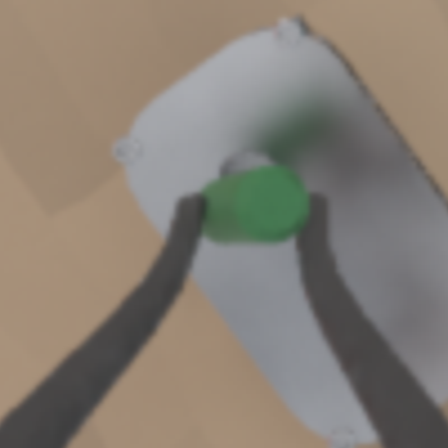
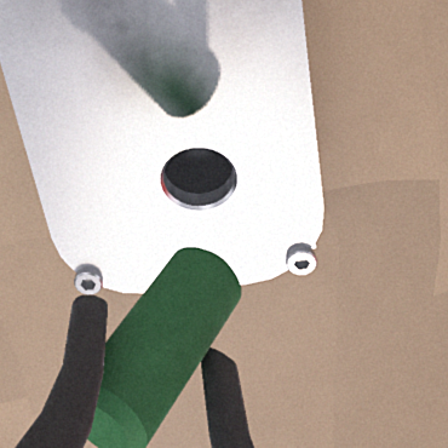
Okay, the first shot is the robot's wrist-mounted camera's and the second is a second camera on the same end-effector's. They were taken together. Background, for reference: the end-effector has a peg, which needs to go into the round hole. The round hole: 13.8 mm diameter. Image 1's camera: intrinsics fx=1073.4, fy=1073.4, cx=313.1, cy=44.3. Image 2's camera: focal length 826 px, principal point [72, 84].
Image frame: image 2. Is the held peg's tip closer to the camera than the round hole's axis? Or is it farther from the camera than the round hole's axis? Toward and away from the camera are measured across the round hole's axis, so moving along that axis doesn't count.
farther
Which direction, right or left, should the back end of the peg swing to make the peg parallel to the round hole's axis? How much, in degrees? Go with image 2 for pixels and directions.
right, 28 degrees
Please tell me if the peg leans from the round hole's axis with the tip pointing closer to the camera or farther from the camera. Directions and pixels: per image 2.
closer
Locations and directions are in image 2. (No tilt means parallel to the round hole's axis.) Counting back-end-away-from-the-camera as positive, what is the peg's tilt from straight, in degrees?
2 degrees
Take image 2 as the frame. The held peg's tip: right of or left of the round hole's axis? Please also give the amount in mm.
right, 1.3 mm
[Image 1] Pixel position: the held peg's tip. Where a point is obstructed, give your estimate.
[223, 211]
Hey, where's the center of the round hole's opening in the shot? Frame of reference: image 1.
[249, 184]
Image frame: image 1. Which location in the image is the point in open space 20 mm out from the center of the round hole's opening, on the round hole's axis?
[236, 206]
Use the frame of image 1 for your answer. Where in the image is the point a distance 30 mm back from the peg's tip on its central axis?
[266, 204]
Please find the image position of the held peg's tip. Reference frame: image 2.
[210, 271]
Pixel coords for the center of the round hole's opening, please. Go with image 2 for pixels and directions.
[198, 179]
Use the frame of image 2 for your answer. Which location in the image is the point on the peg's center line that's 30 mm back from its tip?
[119, 401]
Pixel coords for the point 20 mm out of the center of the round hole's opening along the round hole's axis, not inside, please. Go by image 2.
[201, 245]
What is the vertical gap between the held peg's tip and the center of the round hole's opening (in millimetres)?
25.6 mm
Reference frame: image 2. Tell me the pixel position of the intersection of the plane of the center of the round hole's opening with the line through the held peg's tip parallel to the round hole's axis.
[205, 184]
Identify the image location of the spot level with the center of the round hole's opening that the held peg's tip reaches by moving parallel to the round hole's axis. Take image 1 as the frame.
[241, 183]
